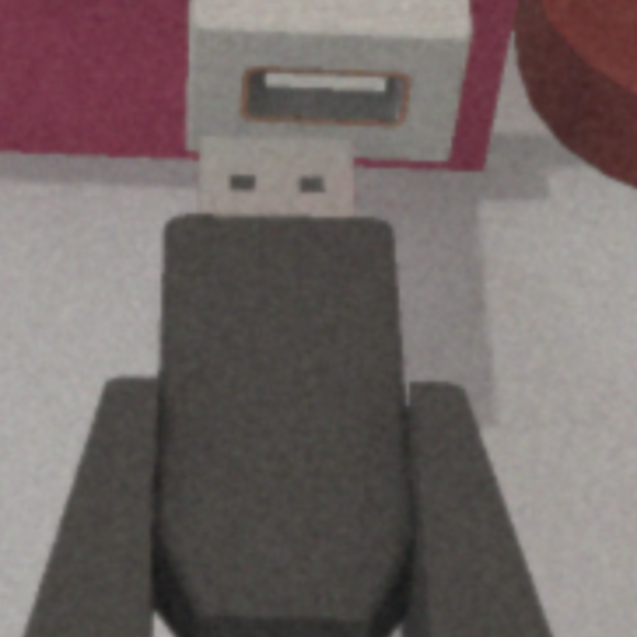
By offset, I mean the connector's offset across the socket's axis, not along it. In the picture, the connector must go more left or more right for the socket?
More right
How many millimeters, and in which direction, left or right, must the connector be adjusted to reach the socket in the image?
4.1 mm, right
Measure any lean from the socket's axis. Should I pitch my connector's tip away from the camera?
No.
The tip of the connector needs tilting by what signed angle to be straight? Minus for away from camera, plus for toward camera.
+5.1°
